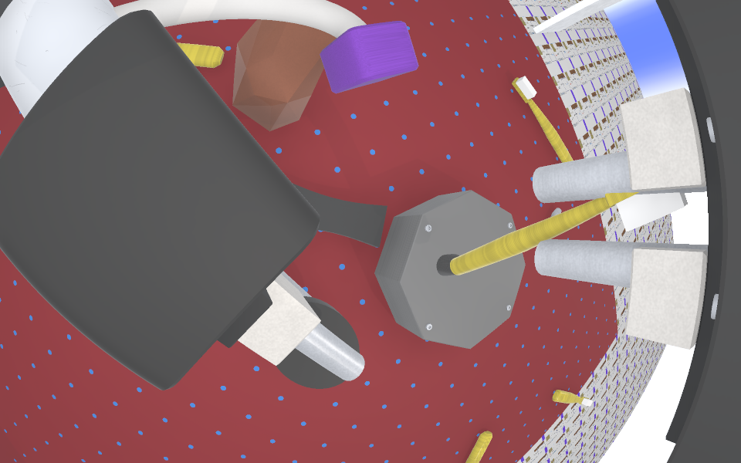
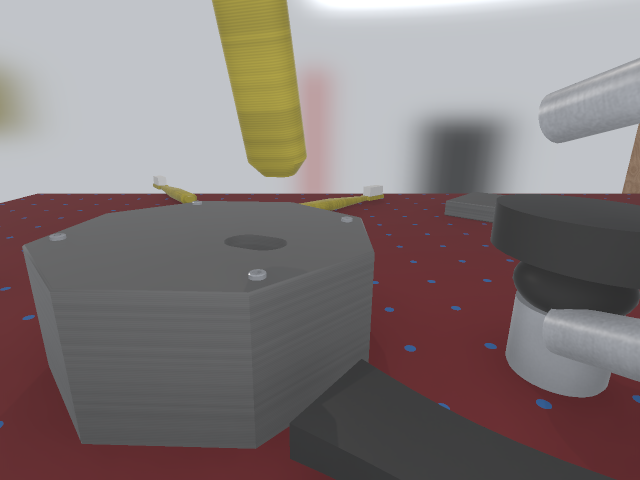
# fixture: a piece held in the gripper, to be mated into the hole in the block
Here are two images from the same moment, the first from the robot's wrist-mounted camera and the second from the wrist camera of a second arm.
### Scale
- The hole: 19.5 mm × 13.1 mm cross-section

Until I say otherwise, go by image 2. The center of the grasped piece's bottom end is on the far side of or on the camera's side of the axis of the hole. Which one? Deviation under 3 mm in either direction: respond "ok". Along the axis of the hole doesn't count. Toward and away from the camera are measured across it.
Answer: Camera's side
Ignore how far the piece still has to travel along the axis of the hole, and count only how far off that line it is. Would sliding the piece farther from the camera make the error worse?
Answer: No
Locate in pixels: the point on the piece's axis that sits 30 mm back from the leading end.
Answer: (257, 45)
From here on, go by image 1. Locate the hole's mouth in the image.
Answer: (449, 264)
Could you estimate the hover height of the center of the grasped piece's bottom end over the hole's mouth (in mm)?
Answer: 20.9 mm
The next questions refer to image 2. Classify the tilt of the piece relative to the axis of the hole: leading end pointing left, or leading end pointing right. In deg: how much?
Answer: Right, 9 degrees
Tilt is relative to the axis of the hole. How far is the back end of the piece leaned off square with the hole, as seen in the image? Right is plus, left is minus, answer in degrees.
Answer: -9°
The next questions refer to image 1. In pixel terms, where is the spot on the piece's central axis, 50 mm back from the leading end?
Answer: (524, 239)
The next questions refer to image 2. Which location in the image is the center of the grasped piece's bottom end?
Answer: (279, 172)
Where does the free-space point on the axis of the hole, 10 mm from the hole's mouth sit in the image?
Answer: (254, 208)
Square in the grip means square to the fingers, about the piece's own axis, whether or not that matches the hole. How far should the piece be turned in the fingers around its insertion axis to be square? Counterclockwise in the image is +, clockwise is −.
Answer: -8°
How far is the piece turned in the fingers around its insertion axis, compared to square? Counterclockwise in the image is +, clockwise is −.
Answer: 8°
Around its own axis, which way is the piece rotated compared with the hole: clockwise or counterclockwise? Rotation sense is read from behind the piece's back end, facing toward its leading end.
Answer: Counterclockwise
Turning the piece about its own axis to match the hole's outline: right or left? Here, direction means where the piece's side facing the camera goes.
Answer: Left
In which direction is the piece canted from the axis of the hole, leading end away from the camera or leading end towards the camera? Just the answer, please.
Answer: Away
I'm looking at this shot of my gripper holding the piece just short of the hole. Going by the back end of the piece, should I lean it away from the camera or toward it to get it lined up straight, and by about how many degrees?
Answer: Away from the camera, 16°
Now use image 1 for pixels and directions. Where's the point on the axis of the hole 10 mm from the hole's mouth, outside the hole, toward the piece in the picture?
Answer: (459, 266)
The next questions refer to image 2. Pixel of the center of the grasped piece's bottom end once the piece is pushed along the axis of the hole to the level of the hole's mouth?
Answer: (281, 248)
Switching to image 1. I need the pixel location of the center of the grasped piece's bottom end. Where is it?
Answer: (457, 266)
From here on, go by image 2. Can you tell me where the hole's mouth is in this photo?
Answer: (255, 241)
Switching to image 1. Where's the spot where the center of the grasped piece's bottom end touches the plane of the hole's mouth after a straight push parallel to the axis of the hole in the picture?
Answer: (436, 263)
